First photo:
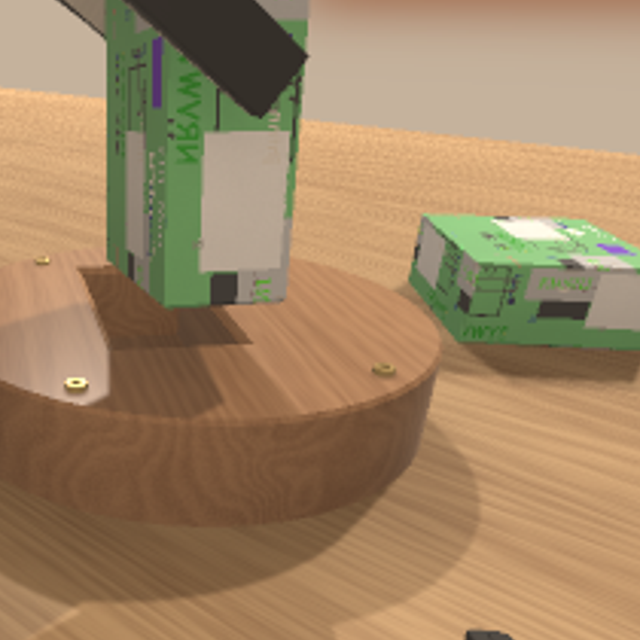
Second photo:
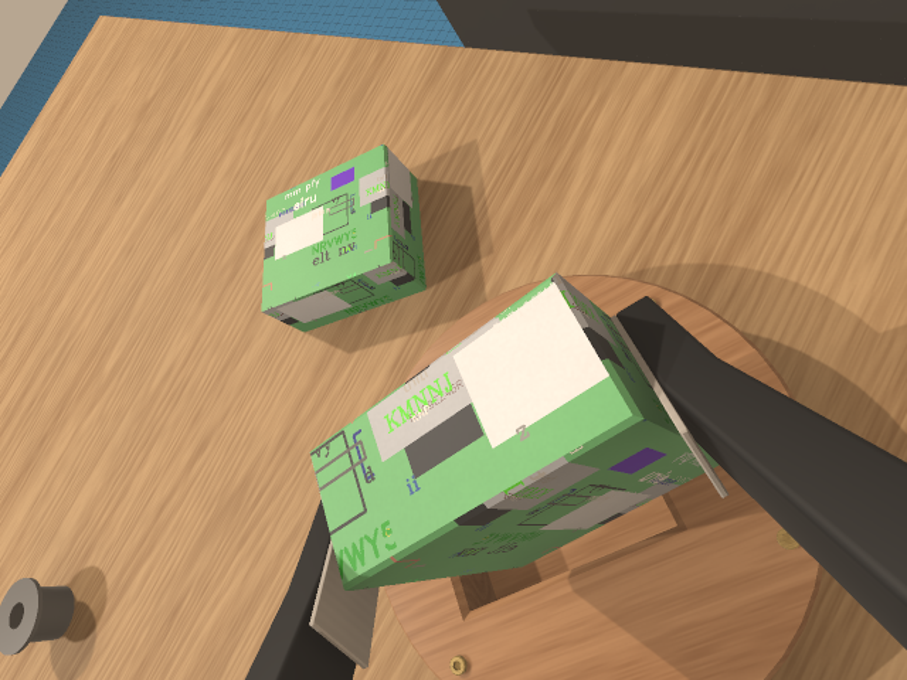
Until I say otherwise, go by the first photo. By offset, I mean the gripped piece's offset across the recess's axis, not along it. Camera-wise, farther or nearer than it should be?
Nearer

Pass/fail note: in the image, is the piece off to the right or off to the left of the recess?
Off to the right

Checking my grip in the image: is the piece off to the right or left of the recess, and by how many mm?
Right, 8.1 mm

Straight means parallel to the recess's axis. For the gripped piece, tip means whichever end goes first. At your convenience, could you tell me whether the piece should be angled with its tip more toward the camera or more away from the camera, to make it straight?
Away

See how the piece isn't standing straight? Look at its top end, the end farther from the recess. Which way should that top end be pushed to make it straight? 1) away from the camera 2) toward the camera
2

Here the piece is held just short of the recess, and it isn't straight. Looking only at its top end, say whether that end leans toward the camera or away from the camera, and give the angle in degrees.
Away from the camera, 6.6°

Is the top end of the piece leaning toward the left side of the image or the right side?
Left side

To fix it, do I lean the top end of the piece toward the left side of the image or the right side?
Right side

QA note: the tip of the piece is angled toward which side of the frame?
Right
